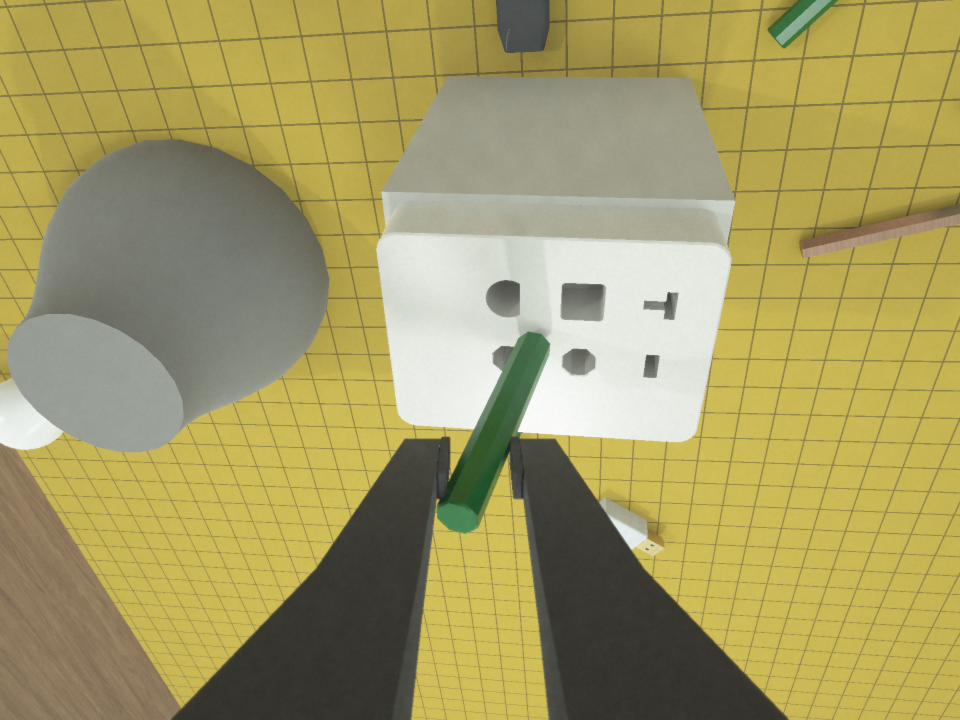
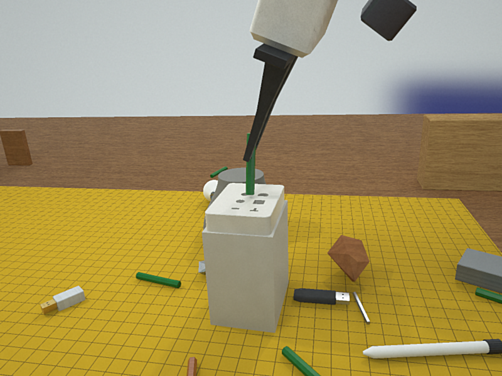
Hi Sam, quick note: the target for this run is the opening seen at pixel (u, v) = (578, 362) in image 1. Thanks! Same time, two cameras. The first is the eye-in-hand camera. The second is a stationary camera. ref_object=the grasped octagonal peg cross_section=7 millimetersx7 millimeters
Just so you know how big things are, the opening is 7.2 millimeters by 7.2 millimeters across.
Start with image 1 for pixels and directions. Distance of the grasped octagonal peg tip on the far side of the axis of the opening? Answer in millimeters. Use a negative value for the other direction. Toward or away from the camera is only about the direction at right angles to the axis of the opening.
-6
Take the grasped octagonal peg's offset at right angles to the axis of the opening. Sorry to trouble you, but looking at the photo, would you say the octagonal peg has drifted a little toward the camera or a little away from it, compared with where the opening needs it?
toward
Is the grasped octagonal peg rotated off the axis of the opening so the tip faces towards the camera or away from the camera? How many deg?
1° away
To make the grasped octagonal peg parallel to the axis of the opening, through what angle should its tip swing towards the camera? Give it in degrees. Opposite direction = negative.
1
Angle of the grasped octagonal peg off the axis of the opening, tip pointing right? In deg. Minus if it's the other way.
10
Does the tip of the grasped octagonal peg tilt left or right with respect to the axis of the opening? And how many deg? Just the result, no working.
10° right
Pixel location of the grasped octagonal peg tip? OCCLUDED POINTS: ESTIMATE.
(534, 345)
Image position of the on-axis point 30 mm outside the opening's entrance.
(575, 458)
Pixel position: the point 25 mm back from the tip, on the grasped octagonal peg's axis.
(501, 417)
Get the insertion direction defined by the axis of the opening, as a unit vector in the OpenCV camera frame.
[0.13, -0.60, 0.79]
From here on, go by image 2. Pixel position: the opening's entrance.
(240, 201)
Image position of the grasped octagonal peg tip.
(250, 194)
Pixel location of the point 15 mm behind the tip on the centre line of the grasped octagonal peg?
(250, 176)
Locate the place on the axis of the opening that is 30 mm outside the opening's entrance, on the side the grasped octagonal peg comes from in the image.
(238, 166)
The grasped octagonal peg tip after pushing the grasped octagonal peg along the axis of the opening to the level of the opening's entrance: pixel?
(250, 197)
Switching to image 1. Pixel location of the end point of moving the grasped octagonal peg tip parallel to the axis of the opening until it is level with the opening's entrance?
(535, 338)
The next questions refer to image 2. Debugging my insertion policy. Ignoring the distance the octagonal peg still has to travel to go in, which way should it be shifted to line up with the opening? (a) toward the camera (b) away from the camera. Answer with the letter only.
a
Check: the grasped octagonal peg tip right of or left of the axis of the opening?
Right
